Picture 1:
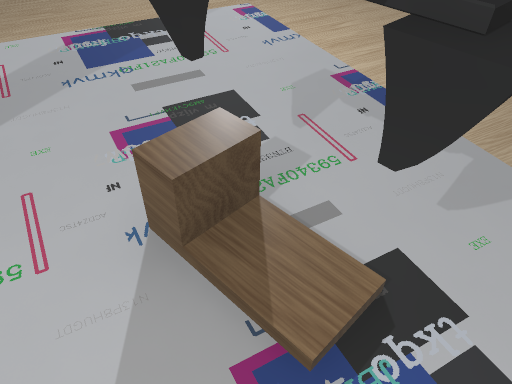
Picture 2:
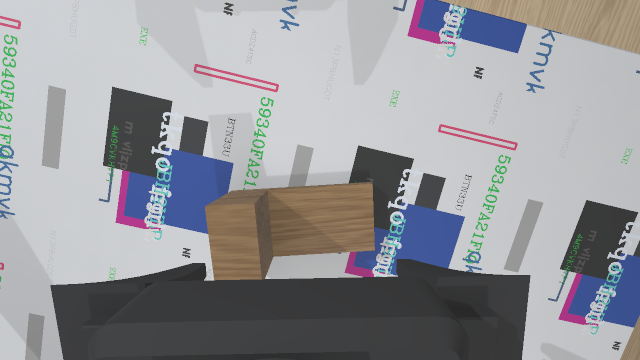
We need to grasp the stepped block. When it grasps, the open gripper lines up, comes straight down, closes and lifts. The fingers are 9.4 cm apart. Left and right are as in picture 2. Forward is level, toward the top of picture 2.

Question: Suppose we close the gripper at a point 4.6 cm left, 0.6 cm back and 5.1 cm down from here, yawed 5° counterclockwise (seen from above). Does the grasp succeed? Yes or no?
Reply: Yes
